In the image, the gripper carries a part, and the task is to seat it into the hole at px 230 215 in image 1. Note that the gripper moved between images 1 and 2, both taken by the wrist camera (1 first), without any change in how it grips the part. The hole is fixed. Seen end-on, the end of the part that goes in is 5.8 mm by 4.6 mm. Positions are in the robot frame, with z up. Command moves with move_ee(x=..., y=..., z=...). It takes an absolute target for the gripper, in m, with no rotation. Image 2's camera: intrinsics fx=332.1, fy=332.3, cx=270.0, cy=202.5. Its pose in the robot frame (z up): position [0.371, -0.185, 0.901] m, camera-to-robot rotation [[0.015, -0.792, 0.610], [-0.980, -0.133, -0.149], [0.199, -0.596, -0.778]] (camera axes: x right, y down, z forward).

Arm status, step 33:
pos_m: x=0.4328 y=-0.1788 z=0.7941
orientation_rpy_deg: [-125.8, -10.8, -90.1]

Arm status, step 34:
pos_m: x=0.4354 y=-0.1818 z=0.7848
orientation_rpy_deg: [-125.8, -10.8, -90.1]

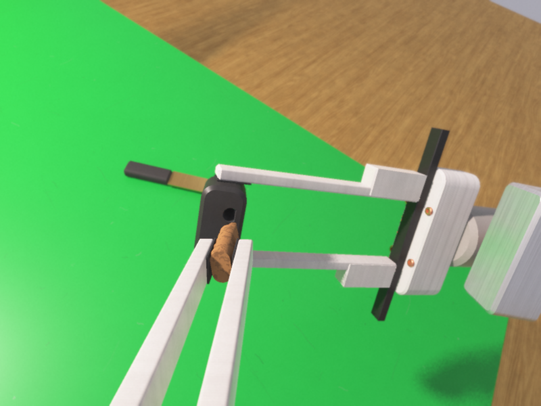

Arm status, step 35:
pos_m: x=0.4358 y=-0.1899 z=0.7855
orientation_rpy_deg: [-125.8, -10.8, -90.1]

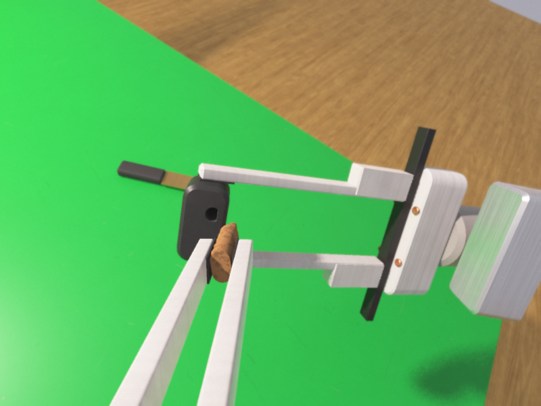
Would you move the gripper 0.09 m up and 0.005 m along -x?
move_ee(x=0.4308, y=-0.1899, z=0.8755)
